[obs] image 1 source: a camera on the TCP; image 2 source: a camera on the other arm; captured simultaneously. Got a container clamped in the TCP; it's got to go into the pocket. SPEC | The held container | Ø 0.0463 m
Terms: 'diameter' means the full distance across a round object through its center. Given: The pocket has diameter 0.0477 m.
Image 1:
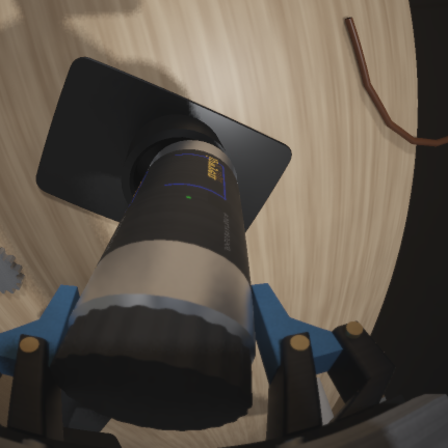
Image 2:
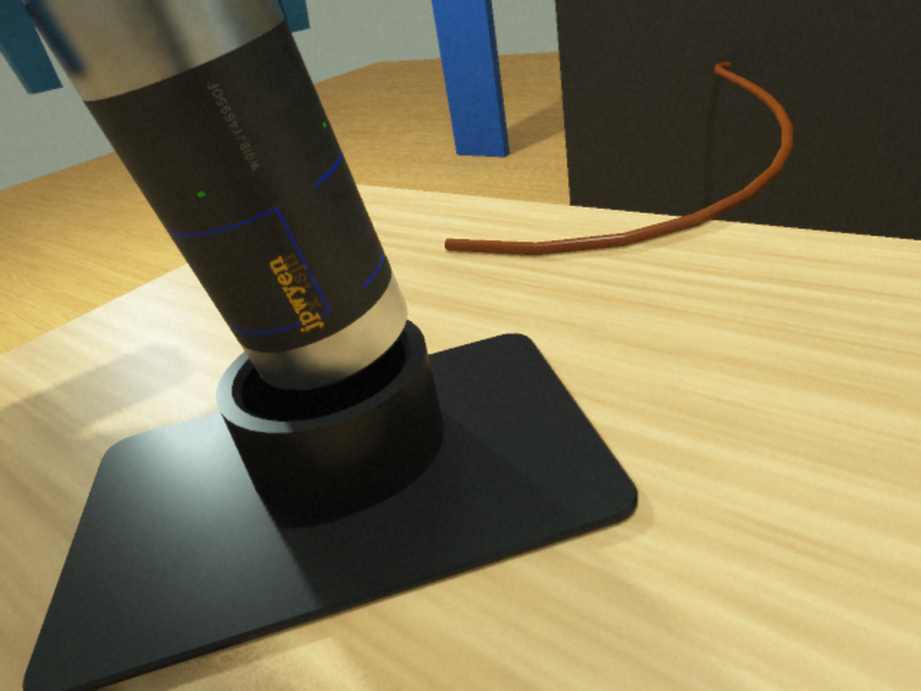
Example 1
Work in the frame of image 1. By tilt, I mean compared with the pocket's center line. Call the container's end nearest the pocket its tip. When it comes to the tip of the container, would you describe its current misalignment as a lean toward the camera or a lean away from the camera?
Away
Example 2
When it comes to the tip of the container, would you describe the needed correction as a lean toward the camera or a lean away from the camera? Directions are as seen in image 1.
Toward
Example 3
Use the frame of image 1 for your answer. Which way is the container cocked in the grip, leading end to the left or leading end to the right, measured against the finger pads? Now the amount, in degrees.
9.4 deg right
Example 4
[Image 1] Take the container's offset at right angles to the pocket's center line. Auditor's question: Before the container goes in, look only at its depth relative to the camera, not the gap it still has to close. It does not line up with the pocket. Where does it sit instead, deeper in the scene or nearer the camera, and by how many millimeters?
Nearer the camera, 2 mm
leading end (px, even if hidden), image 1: [191, 181]
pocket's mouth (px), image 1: [178, 183]
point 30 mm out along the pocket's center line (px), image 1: [181, 214]
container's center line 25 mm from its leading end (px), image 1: [187, 206]
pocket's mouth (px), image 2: [322, 363]
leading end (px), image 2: [335, 339]
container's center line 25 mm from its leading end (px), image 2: [297, 267]
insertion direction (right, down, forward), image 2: [0.16, 0.84, 0.52]
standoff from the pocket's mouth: 4 mm
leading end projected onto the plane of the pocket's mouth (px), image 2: [338, 349]
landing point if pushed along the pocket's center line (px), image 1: [191, 178]
